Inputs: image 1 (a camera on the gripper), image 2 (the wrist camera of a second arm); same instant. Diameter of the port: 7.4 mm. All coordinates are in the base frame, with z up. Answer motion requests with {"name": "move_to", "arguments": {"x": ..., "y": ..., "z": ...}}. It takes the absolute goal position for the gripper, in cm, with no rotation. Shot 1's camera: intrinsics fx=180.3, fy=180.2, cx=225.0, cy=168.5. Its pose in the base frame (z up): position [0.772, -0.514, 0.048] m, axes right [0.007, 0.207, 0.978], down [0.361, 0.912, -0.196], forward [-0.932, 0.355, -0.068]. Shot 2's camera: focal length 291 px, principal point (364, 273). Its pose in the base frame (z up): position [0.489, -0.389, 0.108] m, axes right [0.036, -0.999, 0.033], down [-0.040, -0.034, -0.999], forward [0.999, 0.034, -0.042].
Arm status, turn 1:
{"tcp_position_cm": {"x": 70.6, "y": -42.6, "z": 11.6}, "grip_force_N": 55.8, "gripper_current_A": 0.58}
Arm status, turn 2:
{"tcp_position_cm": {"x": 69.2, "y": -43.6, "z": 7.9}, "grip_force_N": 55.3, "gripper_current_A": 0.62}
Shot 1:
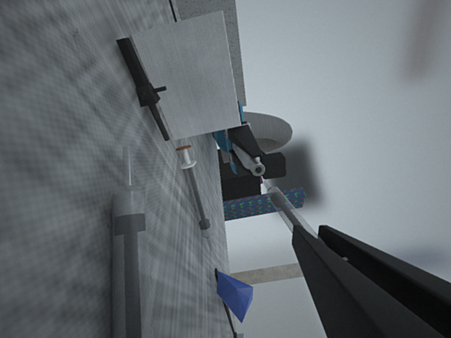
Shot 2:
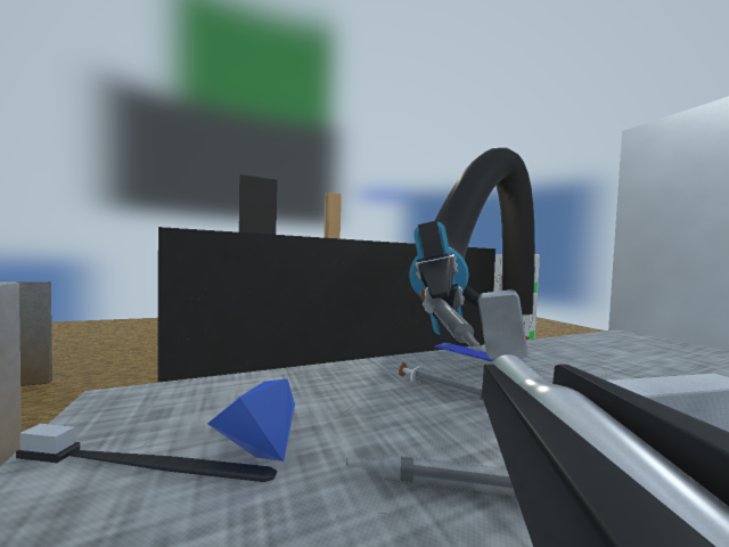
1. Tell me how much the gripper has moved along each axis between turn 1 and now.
{"x": -1.4, "y": -1.0, "z": -3.7}

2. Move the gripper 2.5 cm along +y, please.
{"name": "move_to", "arguments": {"x": 69.2, "y": -41.1, "z": 7.9}}
